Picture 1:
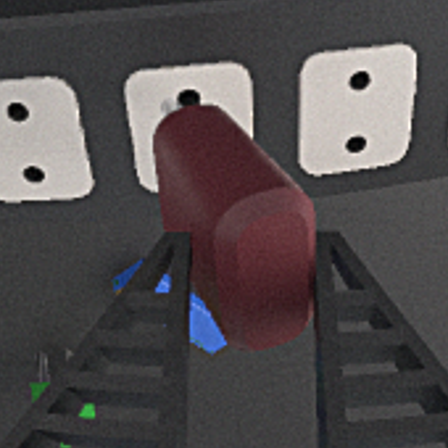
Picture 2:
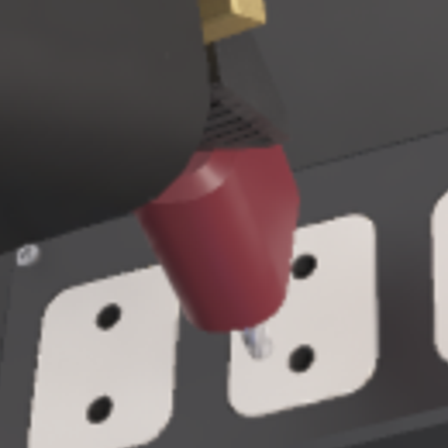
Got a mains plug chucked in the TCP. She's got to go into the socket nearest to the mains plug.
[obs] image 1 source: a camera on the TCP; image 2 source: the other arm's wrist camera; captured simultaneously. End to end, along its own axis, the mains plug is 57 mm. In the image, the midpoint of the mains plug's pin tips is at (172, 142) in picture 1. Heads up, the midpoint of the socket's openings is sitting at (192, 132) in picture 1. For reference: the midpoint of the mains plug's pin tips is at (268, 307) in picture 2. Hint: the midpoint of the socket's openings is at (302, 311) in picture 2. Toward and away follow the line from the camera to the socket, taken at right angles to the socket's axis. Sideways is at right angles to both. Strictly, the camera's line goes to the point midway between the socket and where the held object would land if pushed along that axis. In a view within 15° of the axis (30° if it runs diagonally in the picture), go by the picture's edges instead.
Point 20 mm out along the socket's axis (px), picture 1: (197, 186)
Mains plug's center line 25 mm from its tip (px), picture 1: (208, 194)
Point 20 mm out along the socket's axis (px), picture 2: (245, 269)
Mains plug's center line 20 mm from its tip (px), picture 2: (240, 244)
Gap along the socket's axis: 4.0 mm
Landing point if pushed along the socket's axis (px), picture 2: (279, 315)
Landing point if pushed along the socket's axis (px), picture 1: (172, 132)
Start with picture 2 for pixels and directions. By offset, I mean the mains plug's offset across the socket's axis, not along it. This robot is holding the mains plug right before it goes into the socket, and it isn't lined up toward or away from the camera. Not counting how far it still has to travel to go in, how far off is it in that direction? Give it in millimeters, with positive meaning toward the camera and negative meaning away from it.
-3.7 mm
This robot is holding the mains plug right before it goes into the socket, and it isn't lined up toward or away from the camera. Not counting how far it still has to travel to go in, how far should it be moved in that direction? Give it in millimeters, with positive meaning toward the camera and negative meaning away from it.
+3.7 mm
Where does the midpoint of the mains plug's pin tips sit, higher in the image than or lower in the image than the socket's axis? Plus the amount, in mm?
3.0 mm lower
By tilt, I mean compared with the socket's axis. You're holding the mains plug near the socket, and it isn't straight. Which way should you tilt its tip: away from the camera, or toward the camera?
toward
